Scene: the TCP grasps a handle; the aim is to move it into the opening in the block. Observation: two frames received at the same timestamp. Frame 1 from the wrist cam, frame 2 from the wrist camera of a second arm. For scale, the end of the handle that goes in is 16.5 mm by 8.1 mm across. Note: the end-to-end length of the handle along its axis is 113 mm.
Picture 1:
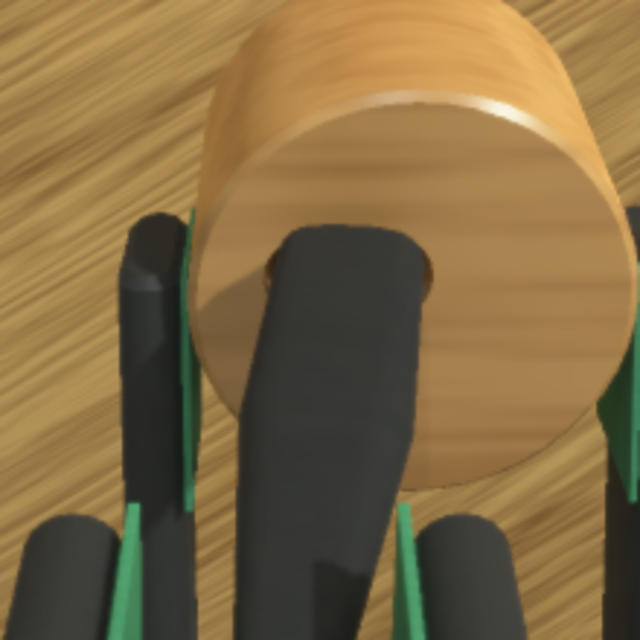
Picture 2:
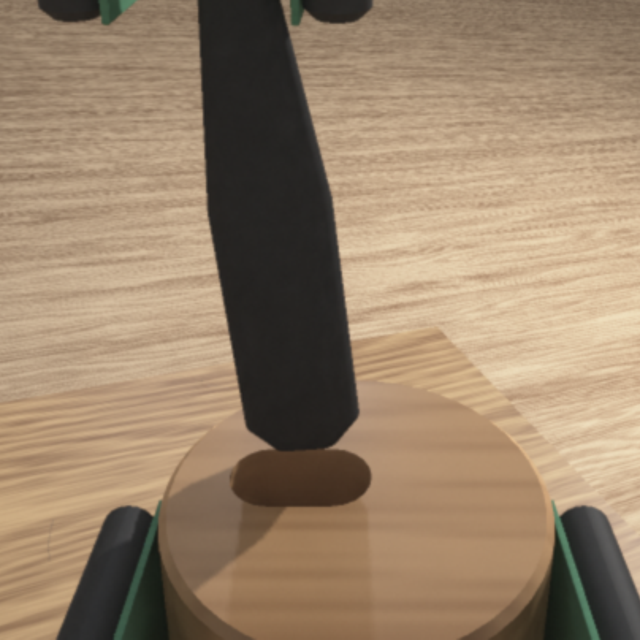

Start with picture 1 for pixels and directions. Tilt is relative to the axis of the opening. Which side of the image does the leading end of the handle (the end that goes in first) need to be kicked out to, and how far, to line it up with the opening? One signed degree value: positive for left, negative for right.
6°
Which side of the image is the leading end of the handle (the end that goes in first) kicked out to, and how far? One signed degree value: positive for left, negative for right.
-6°
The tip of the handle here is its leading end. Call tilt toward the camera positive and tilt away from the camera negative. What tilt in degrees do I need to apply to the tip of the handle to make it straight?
+3°
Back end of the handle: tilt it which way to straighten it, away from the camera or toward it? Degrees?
Away from the camera, 3°
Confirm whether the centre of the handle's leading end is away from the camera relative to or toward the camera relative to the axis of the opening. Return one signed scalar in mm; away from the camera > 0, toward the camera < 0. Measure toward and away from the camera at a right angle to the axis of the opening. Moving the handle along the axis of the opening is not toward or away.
-5.4
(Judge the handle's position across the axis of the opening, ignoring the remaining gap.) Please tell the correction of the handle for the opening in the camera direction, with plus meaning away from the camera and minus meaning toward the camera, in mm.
+5.4 mm
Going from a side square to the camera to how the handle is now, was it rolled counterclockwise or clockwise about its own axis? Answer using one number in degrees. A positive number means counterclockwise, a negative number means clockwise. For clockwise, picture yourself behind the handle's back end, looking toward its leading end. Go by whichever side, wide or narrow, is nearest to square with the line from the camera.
6
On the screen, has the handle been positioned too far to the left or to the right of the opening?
It has been positioned too far to the right.
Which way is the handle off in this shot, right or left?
It's off to the right.
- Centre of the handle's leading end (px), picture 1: [353, 244]
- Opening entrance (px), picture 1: [348, 278]
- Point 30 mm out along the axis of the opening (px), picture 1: [359, 431]
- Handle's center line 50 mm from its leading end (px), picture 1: [313, 507]
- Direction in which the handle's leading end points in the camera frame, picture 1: [0.07, -0.24, 0.97]
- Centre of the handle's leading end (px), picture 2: [305, 439]
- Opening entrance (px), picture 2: [300, 476]
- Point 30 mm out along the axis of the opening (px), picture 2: [295, 291]
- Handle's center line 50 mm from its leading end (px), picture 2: [255, 111]
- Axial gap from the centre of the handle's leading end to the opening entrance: 1.9 mm
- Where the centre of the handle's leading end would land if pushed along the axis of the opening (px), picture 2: [306, 450]
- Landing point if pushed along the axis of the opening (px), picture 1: [352, 236]
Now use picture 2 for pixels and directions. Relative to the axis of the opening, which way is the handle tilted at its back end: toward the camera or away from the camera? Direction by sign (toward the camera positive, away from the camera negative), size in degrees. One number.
-3
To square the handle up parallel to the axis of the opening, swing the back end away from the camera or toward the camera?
Toward
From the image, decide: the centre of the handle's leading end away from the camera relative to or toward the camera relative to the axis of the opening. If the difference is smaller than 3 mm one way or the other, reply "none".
Away
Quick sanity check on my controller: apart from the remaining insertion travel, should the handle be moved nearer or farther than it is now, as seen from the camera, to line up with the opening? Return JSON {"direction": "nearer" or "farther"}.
{"direction": "nearer"}
